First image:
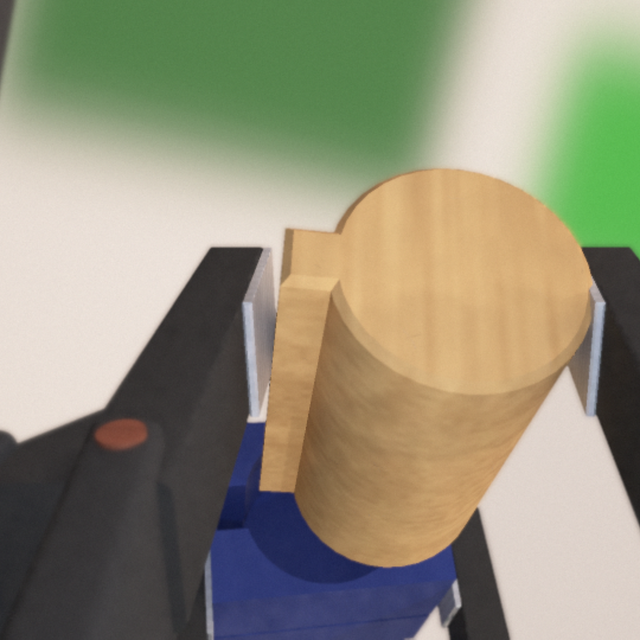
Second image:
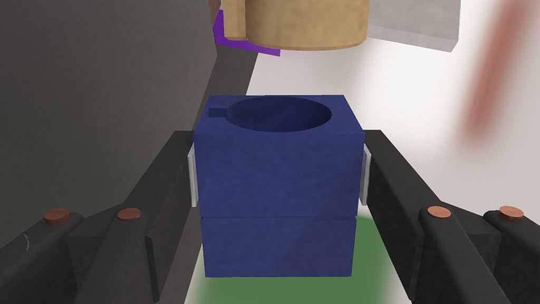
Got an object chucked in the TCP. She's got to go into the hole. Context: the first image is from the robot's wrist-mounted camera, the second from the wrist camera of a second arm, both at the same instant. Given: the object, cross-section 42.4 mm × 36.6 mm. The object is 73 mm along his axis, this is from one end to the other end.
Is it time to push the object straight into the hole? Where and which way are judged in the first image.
No. Twist the object 8.1° counterclockwise, as seen from its rear end. Move the object 9.6 mm left and 1.6 mm away from the camera. Then slide it straight in.
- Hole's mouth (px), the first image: [328, 500]
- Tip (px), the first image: [384, 476]
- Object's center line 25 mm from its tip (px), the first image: [405, 422]
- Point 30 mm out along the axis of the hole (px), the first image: [343, 444]
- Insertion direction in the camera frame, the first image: [-0.16, 0.53, 0.83]
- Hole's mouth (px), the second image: [277, 112]
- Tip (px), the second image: [305, 39]
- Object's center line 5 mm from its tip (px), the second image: [305, 22]
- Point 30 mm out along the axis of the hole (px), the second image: [278, 21]
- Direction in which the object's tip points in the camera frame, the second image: [0.00, 0.91, 0.41]
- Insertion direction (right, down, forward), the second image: [0.00, 0.91, 0.42]
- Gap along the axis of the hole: 25.1 mm
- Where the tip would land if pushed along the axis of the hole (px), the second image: [302, 117]
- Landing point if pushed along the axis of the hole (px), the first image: [368, 520]
